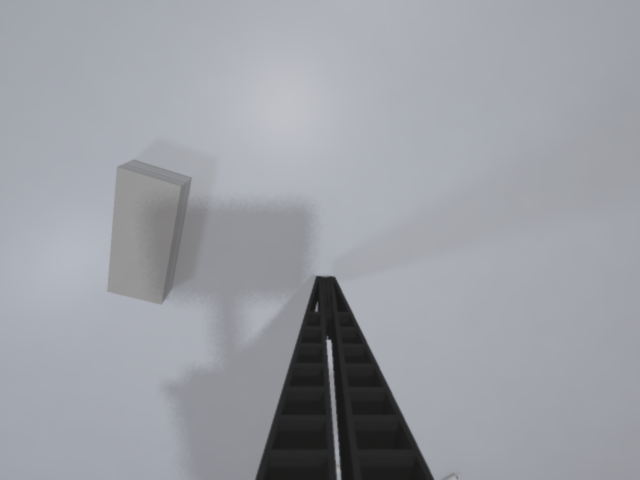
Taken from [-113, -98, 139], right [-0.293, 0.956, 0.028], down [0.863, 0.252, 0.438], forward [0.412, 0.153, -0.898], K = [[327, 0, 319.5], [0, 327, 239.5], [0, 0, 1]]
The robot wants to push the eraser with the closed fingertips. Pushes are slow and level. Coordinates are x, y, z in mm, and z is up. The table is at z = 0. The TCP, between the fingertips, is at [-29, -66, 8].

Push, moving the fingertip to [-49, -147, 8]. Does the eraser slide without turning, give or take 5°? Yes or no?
No
